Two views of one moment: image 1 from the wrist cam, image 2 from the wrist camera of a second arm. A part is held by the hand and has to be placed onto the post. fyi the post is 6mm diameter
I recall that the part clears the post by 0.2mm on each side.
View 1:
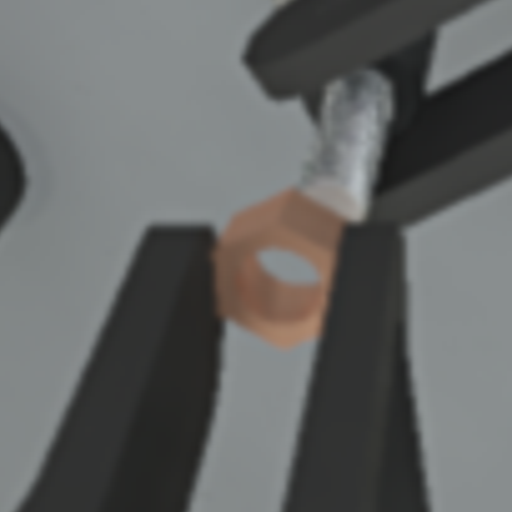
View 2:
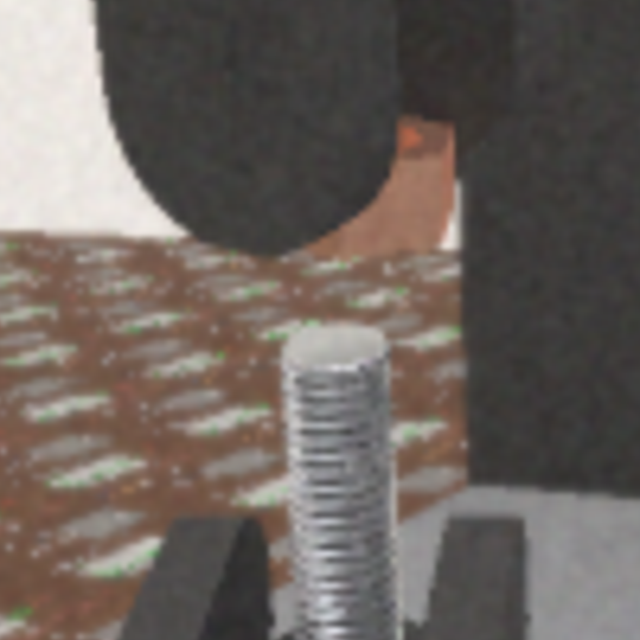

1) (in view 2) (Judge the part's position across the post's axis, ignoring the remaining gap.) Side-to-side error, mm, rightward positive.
2 mm
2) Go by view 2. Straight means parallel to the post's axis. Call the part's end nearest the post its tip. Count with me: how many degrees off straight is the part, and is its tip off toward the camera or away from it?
3 degrees, toward the camera.
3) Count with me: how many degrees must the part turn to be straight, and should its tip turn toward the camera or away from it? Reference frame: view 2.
3 degrees, away from the camera.
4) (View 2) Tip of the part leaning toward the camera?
Yes
